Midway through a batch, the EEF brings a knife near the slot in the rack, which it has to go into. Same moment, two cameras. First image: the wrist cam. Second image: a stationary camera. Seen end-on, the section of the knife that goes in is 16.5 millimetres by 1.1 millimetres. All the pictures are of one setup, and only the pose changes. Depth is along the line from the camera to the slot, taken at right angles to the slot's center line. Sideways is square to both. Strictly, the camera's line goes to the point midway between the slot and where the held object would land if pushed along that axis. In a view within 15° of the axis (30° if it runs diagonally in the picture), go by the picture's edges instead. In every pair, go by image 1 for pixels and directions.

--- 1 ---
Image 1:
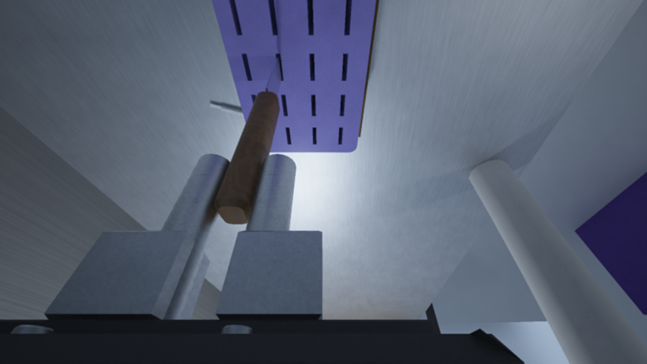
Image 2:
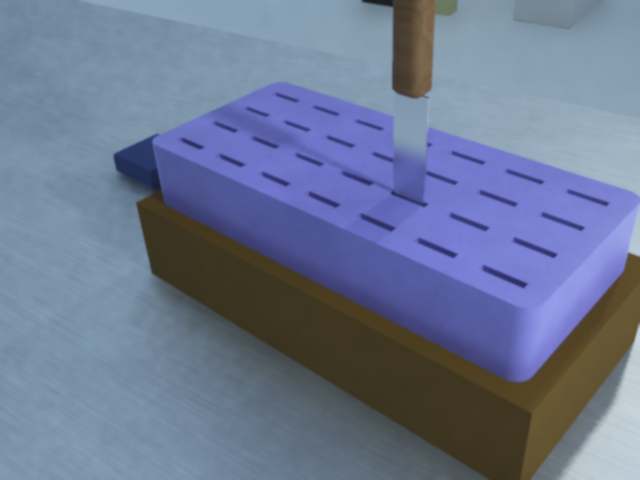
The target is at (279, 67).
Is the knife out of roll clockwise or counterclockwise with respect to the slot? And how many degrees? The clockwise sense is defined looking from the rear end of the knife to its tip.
0°
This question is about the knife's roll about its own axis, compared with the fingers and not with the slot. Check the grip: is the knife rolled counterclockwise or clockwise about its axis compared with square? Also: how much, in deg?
0°
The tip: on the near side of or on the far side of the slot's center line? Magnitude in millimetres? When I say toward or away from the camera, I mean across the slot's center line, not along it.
0 mm
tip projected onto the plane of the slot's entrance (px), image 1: (279, 67)
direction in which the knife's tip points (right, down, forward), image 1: [0.00, -0.73, 0.68]
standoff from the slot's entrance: 0 mm

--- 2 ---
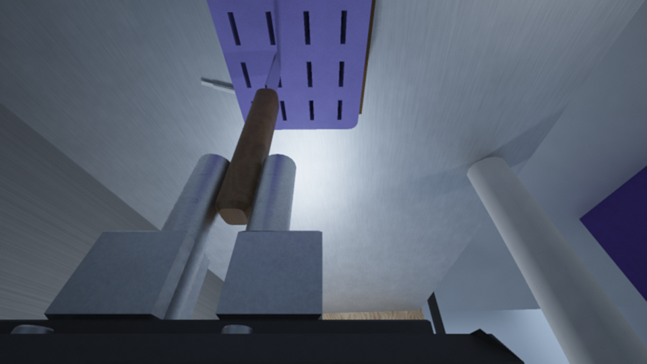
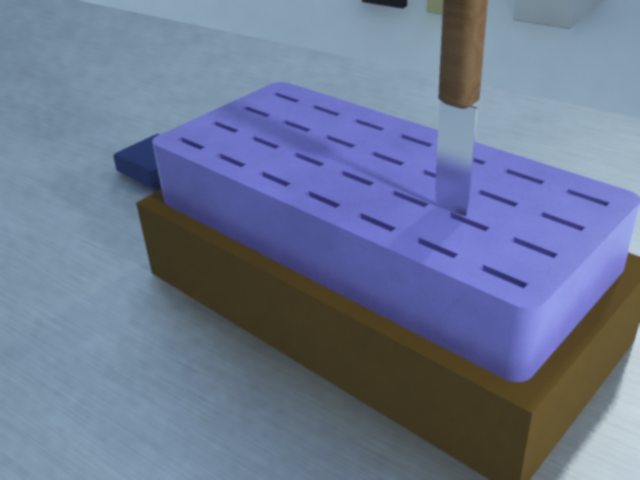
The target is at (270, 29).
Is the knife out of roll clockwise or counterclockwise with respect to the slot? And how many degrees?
clockwise, 1°
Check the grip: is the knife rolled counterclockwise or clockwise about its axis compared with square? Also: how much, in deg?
0°
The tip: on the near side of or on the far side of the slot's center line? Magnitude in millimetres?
far side, 17 mm
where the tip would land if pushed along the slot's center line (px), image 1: (278, 61)
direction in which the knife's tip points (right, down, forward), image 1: [0.00, -0.75, 0.66]
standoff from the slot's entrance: 1 mm

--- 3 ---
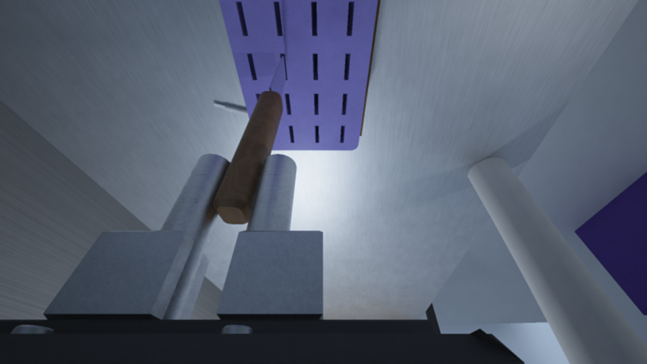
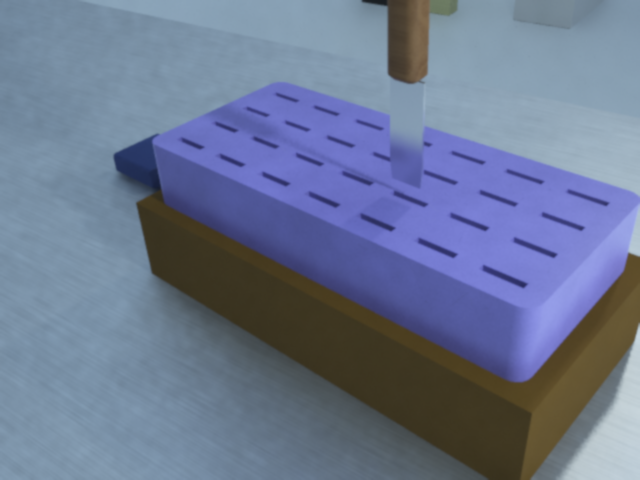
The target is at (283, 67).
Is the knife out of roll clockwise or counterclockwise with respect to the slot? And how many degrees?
0°
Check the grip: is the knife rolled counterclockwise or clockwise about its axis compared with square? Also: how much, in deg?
0°
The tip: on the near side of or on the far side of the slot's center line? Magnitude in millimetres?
near side, 3 mm
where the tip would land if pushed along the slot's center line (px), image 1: (285, 63)
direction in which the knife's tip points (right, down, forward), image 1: [0.03, -0.73, 0.68]
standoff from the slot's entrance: 6 mm

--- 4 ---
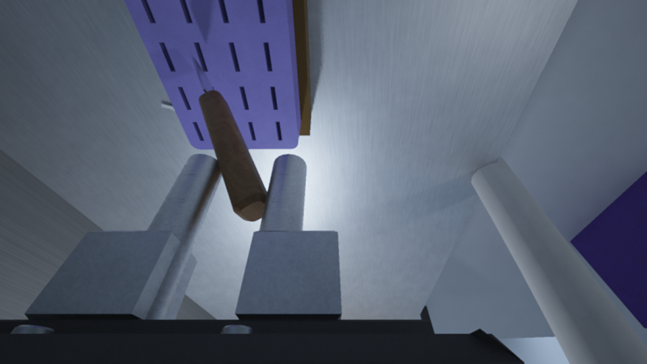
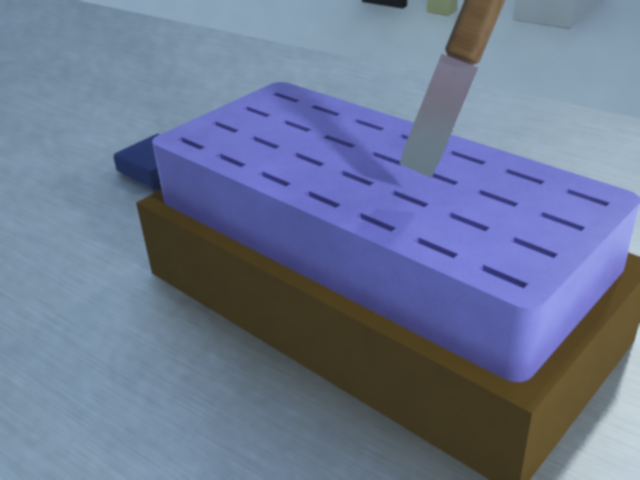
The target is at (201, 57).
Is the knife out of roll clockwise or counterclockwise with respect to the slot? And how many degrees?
counterclockwise, 16°
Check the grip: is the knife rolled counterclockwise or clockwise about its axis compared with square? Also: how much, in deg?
counterclockwise, 14°
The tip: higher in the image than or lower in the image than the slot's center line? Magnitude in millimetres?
lower, 1 mm
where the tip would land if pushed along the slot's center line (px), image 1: (205, 59)
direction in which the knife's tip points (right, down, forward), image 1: [-0.45, -0.69, 0.57]
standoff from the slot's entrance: 13 mm

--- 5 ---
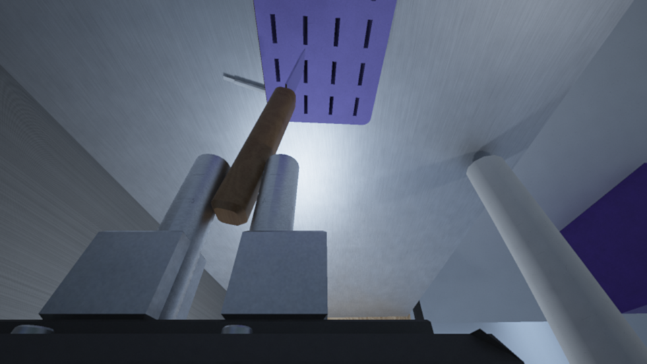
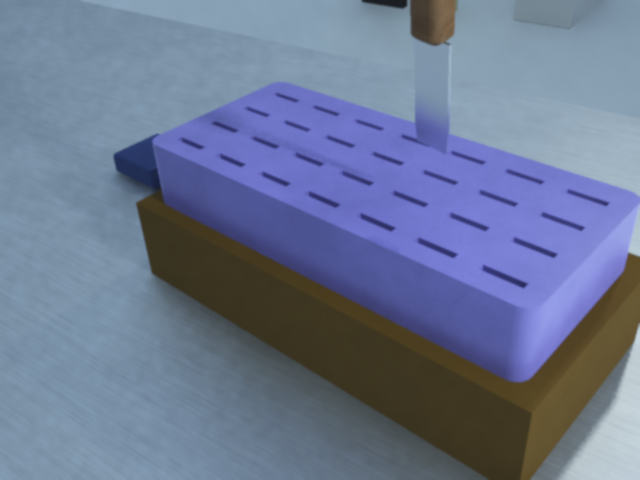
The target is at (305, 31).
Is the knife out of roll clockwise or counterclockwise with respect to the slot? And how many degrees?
clockwise, 5°
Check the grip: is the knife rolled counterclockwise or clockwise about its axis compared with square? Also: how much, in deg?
clockwise, 8°
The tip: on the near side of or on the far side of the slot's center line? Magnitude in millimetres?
far side, 10 mm
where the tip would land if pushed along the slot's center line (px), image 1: (306, 46)
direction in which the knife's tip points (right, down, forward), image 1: [0.16, -0.76, 0.63]
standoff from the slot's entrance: 28 mm

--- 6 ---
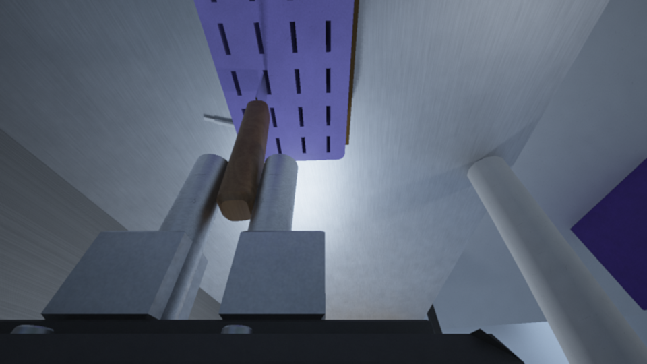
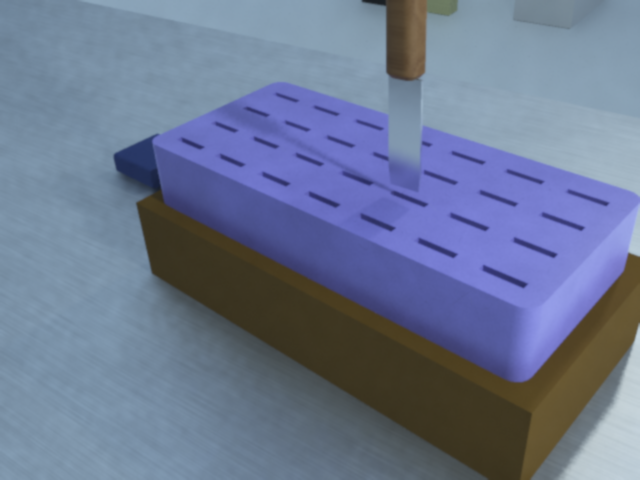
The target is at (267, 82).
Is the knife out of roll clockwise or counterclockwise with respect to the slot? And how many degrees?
clockwise, 1°
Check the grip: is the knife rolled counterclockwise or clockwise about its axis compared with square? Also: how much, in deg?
0°
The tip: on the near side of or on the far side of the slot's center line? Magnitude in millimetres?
near side, 2 mm
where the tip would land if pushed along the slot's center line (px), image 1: (266, 80)
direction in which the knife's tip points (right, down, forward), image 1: [-0.11, -0.65, 0.75]
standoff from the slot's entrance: 5 mm
